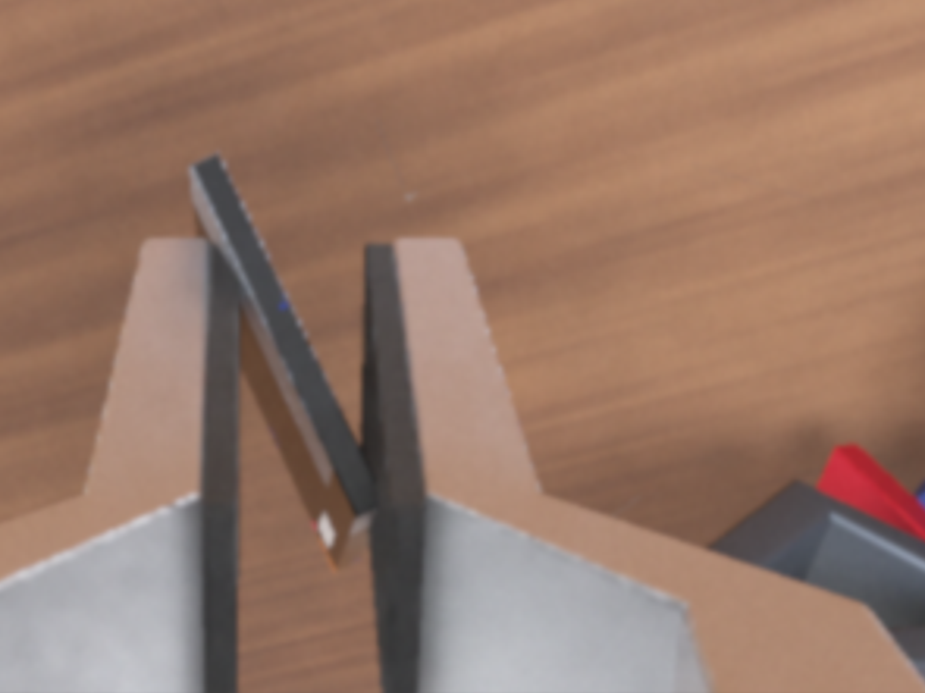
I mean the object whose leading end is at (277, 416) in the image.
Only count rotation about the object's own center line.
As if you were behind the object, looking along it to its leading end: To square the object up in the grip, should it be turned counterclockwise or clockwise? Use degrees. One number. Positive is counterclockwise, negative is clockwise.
-25
